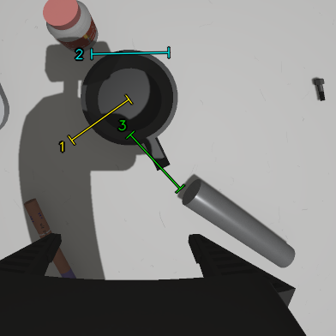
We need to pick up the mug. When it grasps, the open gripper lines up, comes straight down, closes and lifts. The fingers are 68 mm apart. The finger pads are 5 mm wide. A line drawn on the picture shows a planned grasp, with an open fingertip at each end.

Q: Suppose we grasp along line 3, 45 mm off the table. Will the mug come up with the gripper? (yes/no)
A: no
